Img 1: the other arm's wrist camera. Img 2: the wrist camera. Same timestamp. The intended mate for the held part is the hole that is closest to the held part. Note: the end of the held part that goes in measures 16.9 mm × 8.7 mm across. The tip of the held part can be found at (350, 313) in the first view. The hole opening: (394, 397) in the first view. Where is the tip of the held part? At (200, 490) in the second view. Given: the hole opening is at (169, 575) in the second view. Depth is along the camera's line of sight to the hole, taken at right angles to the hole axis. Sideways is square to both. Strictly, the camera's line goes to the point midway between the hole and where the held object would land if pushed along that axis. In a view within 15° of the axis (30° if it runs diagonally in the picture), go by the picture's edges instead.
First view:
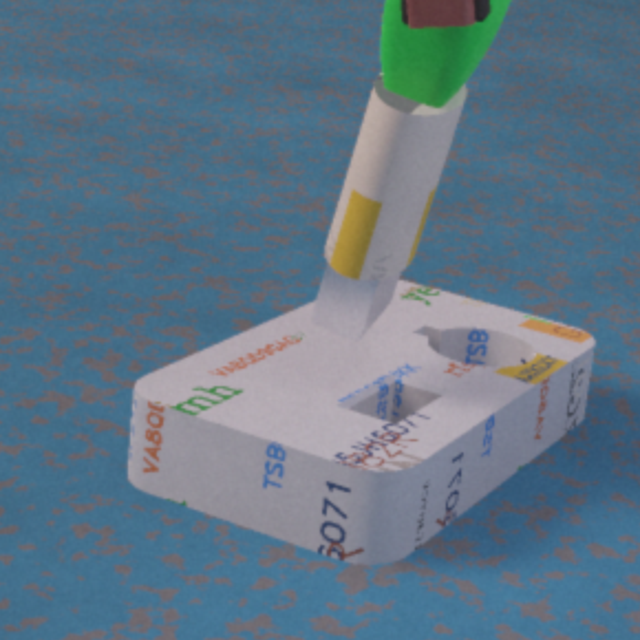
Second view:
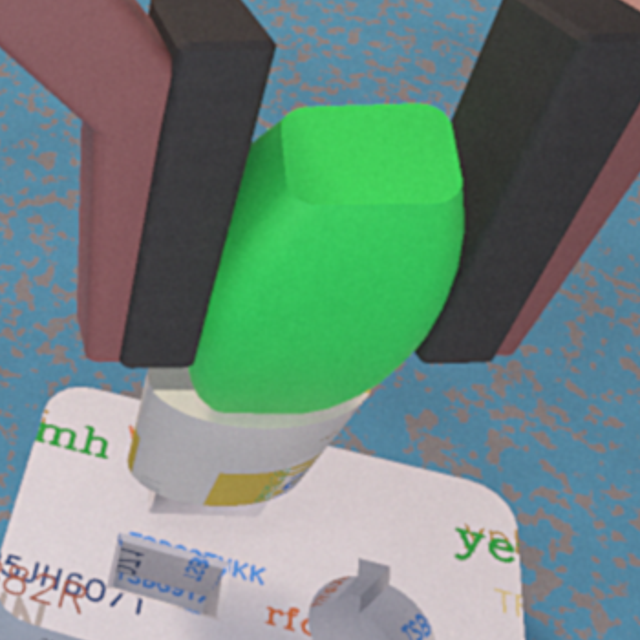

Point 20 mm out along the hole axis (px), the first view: (408, 283)
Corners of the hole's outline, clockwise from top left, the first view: (344, 405), (396, 376), (443, 390), (393, 420)
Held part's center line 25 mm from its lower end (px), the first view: (392, 181)
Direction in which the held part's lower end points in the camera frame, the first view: [-0.31, 0.88, 0.37]
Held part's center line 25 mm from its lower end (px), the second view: (230, 430)
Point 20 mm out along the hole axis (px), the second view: (199, 518)
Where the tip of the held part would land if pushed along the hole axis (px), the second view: (183, 525)
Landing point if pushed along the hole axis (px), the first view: (343, 379)

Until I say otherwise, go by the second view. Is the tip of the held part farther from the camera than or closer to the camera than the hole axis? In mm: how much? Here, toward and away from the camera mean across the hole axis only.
10.3 mm farther

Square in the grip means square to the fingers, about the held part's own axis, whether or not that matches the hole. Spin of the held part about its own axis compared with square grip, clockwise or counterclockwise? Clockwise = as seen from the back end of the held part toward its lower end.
Clockwise

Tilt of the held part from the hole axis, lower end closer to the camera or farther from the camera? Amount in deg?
13.1 degrees farther

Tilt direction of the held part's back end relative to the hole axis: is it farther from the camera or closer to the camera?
Closer

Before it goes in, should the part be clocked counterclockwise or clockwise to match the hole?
clockwise
